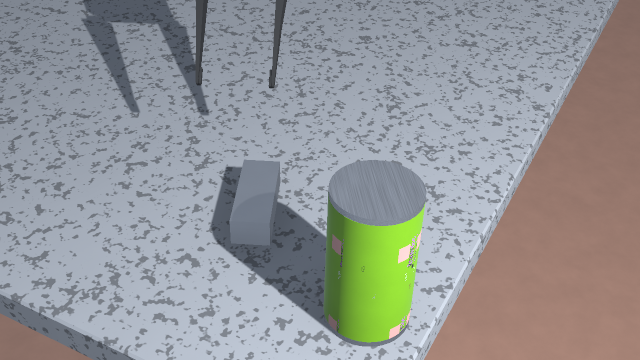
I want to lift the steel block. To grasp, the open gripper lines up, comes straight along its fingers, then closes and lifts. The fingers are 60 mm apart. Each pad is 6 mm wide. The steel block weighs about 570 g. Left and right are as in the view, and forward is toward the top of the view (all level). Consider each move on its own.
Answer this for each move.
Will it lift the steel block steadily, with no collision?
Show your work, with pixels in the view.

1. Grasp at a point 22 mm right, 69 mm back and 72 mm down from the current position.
Open fingertips: (221, 197) and (290, 200)
Their height above the table: 20 mm
Way in: clear.
The fingers overlap it by 12 mm from their tips.
Width at the pads: 32 mm
Once gripped, the pads press on it head-on.
Weight: about 570 g
Center of mass: (256, 200)
The pads can hold that.
Answer: Yes.

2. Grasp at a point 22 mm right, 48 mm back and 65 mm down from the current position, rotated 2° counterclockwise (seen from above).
Open fingertips: (224, 177) and (292, 178)
Their height above the table: 27 mm
Way in: clear.
The fingers overlap it by 1 mm from their tips.
They meet a corner or a slope.
That's too steep for friction to hold.
Answer: No.

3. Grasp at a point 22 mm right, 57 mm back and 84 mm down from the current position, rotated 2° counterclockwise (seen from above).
Open fingertips: (224, 200) and (291, 201)
Their height above the table: 7 mm
Way in: clear.
The fingers overlap it by 31 mm from their tips.
Width at the pads: 33 mm
Once gripped, the pads press on it head-on.
Weight: about 570 g
Center of mass: (256, 200)
The pads can hold that.
Answer: Yes.

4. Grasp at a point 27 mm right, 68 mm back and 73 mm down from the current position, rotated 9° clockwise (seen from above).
Open fingertips: (229, 193) and (295, 203)
Their height above the table: 19 mm
Way in: clear.
The fingers overlap it by 14 mm from their tips.
Width at the pads: 34 mm
Once gripped, the pads press on it about 5° from head-on.
Weight: about 570 g
Center of mass: (256, 200)
The pads can hold that.
Answer: Yes.

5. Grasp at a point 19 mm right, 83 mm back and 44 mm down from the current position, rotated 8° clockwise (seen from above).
Open fingertips: (216, 179) and (286, 188)
Their height above the table: 47 mm
Way in: clear.
Between the pads: nothing. They close 26 mm to the side of it.
Answer: No.

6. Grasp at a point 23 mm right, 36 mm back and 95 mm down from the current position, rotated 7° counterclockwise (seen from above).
Open fingertips: (227, 197) and (293, 194)
Their height above the table: -3 mm
Way in: a finger hits the table at (293, 187).
Answer: No.

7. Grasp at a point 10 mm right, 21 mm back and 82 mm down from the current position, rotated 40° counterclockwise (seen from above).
Open fingertips: (219, 186) and (273, 163)
Their height above the table: 9 mm
Way in: clear.
The fingers overlap it by 5 mm from their tips.
They meet a corner or a slope.
That's too steep for friction to hold.
Answer: No.

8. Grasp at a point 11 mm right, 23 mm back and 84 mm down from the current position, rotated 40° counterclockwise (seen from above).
Open fingertips: (220, 189) and (275, 166)
Their height above the table: 7 mm
Way in: clear.
The fingers overlap it by 9 mm from their tips.
They meet a corner or a slope.
That's too steep for friction to hold.
Answer: No.
